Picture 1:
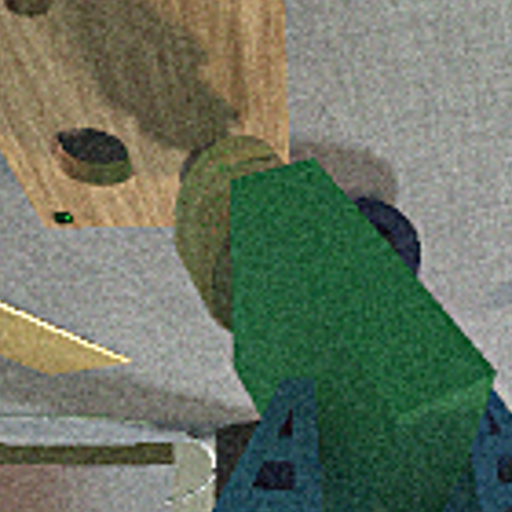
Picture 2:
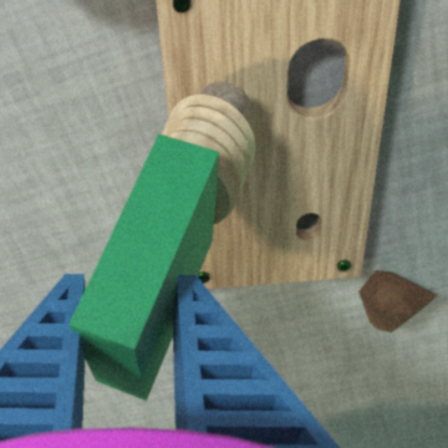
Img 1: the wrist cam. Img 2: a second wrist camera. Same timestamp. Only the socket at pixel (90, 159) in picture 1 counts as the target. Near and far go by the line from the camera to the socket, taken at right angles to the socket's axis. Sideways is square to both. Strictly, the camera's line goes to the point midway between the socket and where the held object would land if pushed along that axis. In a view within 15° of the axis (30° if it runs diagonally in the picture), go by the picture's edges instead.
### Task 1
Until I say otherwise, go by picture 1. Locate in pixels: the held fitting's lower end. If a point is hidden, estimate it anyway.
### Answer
(210, 181)

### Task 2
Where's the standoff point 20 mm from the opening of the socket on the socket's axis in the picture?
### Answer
(80, 258)

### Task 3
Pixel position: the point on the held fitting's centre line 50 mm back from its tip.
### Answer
(347, 386)

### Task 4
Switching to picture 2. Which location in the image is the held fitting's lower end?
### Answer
(226, 106)

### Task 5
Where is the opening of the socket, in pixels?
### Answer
(318, 80)

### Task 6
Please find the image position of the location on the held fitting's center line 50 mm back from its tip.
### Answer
(146, 288)

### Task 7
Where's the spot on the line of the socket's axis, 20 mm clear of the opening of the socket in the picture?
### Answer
(334, 124)

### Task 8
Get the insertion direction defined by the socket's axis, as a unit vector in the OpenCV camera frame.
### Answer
[0.02, -0.71, 0.71]

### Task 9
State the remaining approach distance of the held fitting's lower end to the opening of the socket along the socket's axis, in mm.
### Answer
5.8 mm

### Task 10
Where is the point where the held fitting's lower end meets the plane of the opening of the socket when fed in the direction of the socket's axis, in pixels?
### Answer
(224, 93)

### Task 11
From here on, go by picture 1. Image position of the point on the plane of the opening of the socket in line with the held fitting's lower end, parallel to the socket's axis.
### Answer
(210, 153)

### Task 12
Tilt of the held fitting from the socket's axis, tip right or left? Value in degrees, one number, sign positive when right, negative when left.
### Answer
-20

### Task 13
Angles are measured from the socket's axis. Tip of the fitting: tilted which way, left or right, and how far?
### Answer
20° to the left

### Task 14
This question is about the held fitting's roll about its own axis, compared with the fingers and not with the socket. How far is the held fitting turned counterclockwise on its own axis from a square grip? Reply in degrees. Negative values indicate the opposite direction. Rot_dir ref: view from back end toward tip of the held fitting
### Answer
5

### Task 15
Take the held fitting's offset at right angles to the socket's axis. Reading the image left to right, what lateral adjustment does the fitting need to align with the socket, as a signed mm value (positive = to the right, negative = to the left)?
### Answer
-21.7 mm

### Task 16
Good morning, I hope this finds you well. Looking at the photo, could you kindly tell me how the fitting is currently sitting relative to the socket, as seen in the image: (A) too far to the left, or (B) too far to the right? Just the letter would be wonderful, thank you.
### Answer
B

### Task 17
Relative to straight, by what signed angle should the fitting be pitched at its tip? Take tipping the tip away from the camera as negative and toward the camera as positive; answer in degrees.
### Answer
+26°

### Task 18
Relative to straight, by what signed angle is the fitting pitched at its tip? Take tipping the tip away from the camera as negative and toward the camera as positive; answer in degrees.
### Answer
-26°

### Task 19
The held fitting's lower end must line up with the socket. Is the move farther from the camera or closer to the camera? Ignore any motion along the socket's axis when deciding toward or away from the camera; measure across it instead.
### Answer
farther

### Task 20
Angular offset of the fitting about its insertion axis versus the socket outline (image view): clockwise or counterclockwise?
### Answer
clockwise

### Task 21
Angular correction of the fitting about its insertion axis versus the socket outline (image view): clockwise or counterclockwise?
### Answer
counterclockwise
